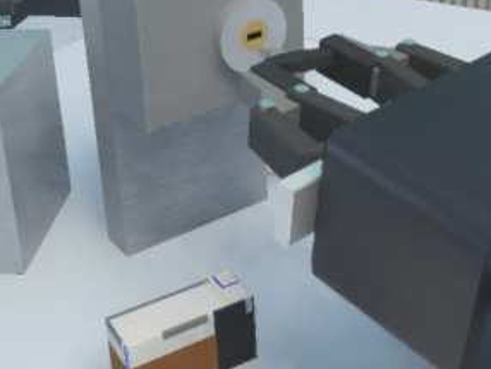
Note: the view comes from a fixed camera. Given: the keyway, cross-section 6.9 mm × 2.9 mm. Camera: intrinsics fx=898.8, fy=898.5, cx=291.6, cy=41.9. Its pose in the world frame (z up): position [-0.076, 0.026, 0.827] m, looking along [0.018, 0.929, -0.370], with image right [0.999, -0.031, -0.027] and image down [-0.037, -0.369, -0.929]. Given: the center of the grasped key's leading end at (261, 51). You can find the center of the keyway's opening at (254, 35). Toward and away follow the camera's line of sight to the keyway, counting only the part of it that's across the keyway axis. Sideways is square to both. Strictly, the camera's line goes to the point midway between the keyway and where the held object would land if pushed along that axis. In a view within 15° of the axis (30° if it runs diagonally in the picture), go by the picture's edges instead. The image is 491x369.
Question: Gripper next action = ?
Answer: Swing the grasped key's tail end 4.5 degrees down in the image and 18.7 degrees away from the camera, pivoting on its tip. Shift the grasped key 4.2 mm up in the image. Then slide it straight in.

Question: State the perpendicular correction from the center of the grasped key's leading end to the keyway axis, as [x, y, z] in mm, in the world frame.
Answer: [2.3, 1.6, 3.1]

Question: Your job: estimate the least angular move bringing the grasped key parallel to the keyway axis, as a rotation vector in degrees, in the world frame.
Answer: [12, 8, 13]

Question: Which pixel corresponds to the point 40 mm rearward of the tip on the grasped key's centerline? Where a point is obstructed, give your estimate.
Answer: (303, 62)

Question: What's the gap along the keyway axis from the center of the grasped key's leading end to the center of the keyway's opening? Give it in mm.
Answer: 8.7 mm

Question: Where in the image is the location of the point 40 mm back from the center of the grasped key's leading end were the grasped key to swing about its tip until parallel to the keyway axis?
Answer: (327, 84)

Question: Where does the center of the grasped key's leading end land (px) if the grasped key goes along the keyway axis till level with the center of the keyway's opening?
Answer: (248, 44)
